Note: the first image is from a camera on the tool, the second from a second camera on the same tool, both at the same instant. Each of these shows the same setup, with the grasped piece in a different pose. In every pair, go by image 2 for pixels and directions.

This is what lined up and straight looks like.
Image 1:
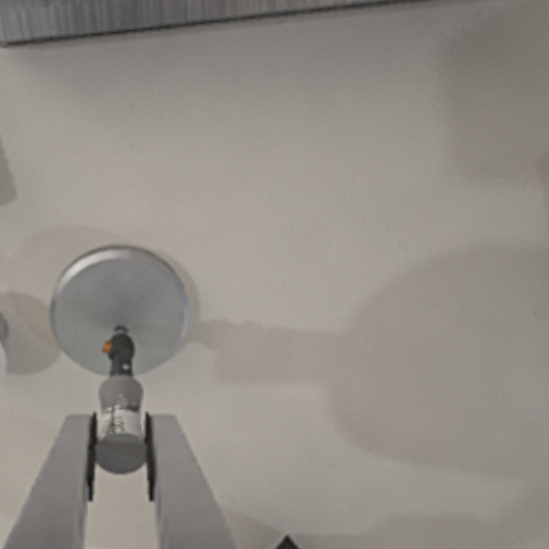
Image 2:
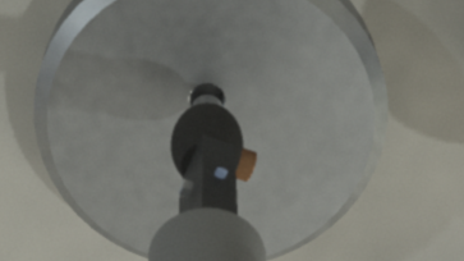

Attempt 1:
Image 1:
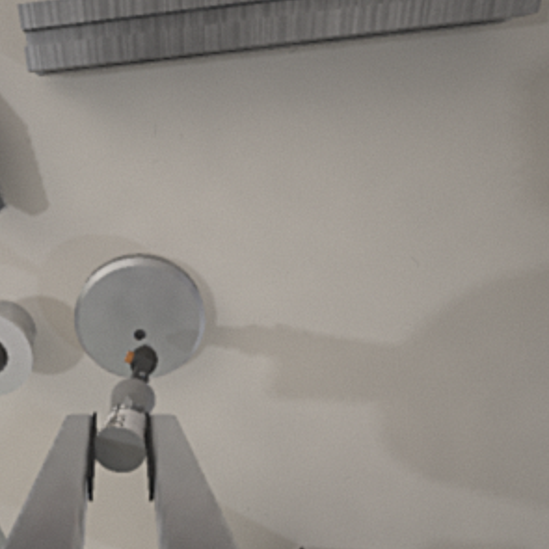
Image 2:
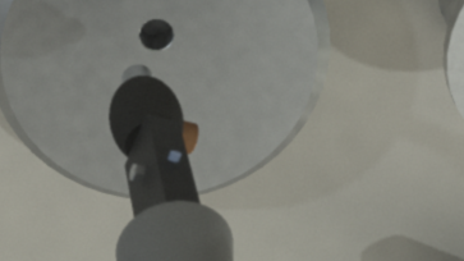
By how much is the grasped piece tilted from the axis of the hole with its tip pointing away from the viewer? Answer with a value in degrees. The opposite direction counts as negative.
-3
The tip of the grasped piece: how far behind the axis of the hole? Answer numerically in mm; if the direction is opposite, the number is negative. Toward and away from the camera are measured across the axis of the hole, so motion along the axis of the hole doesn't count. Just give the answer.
0
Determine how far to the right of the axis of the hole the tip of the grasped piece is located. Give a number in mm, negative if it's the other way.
-3
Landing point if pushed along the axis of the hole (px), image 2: (135, 37)
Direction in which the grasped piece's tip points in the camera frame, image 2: [-0.16, -0.53, 0.83]
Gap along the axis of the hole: 11 mm

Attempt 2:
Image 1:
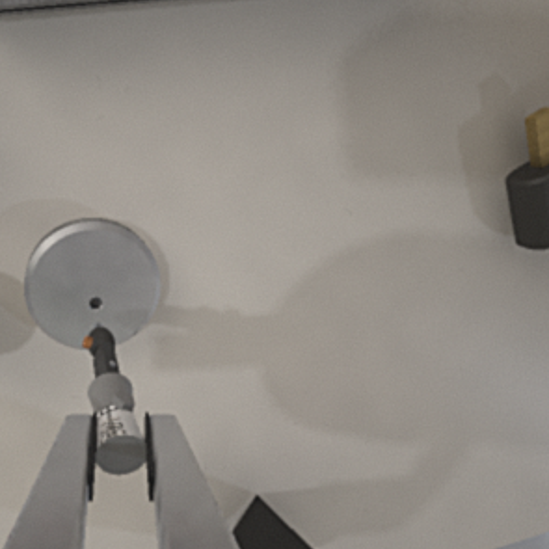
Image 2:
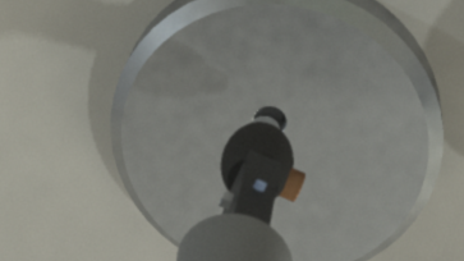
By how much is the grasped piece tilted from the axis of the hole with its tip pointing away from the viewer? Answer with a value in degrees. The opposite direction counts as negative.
3
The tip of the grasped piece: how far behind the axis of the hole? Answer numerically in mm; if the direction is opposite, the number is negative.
-4
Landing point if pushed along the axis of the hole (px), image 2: (271, 94)
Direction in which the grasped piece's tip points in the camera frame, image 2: [0.13, -0.40, 0.91]
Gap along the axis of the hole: 10 mm

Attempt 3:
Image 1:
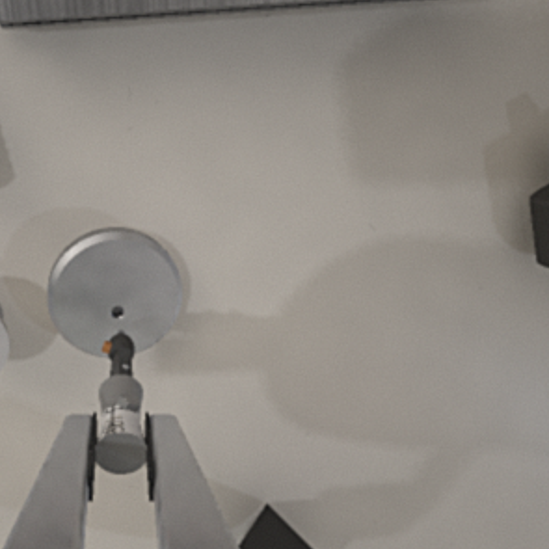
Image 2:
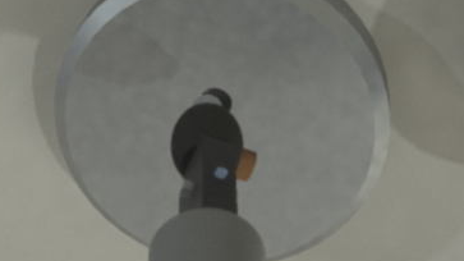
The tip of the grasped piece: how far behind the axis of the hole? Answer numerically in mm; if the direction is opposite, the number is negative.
-4
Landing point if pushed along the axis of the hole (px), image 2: (215, 77)
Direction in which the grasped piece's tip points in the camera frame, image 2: [0.00, -0.45, 0.89]
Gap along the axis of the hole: 9 mm

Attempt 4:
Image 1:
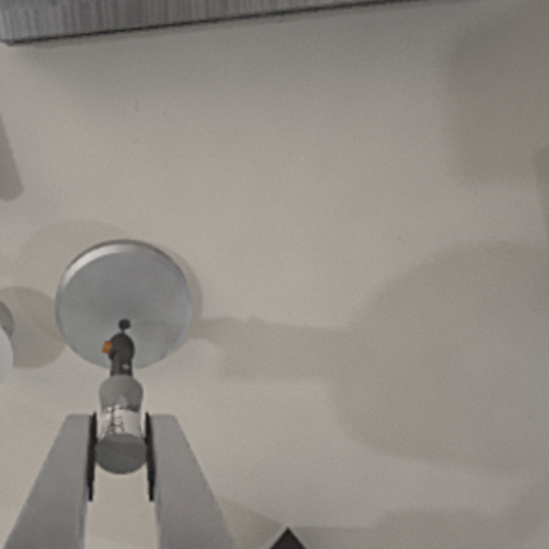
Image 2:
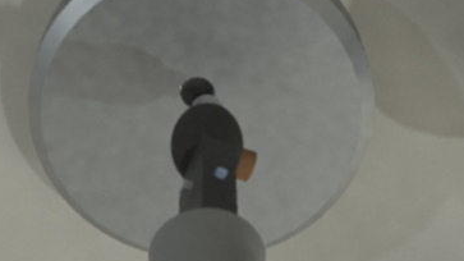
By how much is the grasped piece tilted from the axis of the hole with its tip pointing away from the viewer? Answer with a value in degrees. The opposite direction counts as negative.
0
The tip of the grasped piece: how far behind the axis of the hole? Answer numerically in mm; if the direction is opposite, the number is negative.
-1
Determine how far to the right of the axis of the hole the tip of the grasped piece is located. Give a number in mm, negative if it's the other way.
1
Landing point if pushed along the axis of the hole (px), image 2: (207, 88)
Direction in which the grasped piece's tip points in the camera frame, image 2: [0.00, -0.45, 0.89]
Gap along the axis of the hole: 6 mm

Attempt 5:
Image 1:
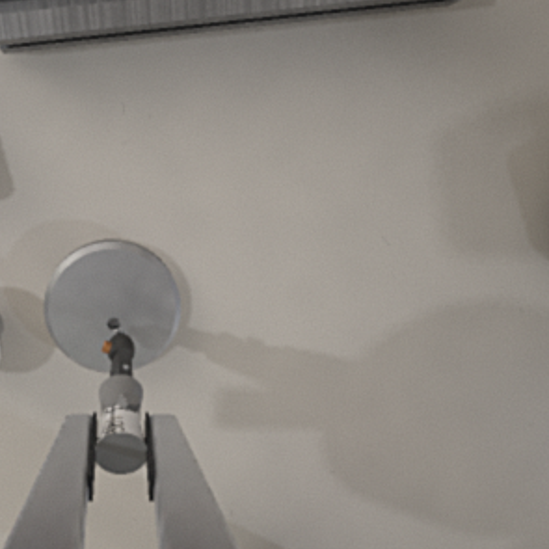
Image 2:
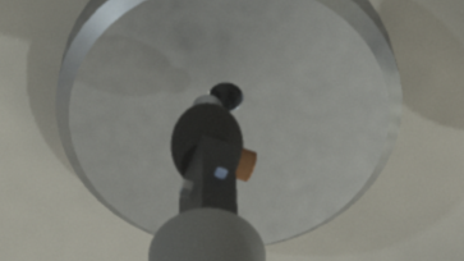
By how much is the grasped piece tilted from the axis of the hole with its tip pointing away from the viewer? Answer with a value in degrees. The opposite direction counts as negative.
7
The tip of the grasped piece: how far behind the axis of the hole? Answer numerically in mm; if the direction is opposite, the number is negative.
-2
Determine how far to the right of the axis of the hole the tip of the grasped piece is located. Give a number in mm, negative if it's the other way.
-2
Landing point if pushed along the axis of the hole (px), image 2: (207, 85)
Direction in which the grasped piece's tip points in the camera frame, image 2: [0.00, -0.45, 0.89]
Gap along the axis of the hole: 5 mm
